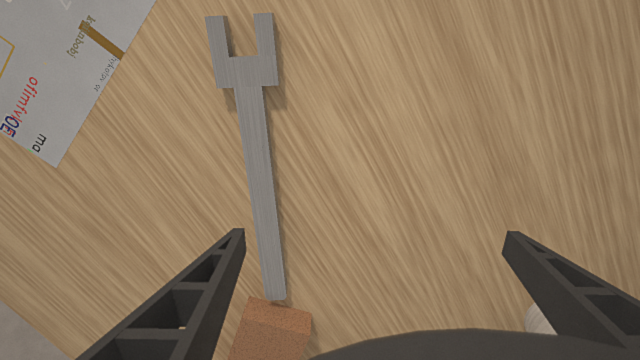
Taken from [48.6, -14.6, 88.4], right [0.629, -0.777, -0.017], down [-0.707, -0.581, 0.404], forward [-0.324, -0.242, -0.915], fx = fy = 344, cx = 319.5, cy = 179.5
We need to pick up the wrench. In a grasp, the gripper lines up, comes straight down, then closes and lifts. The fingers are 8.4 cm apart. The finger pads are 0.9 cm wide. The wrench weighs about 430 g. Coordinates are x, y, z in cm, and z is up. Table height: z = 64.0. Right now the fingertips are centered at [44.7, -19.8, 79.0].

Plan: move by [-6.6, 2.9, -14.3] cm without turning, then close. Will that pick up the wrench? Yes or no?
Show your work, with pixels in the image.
Open fingertips: [205, 168] and [317, 169]
Their height above the table: 0.7 cm
Way in: clear.
The fingers overlap it by 0.4 cm from their tips.
Width at the pads: 1.8 cm
Once gripped, the pads press on it head-on.
Weight: about 430 g
Center of mass: [260, 166], 0.1 cm horizontally from the middle of where it's gripped
The pads can hold that.
Answer: Yes

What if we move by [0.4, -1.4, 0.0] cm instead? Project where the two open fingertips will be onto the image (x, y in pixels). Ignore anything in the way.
[287, 254] and [541, 257]

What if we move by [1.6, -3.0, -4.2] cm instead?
[341, 198] and [531, 200]

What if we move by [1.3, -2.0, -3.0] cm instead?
[319, 203] and [527, 205]

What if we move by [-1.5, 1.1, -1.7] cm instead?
[209, 223] and [432, 225]

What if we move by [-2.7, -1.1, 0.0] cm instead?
[229, 304] and [464, 307]

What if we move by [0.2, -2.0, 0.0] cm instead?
[298, 269] and [547, 272]

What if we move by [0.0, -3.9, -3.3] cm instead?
[335, 245] and [526, 247]

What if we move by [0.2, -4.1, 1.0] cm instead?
[346, 322] and [605, 325]
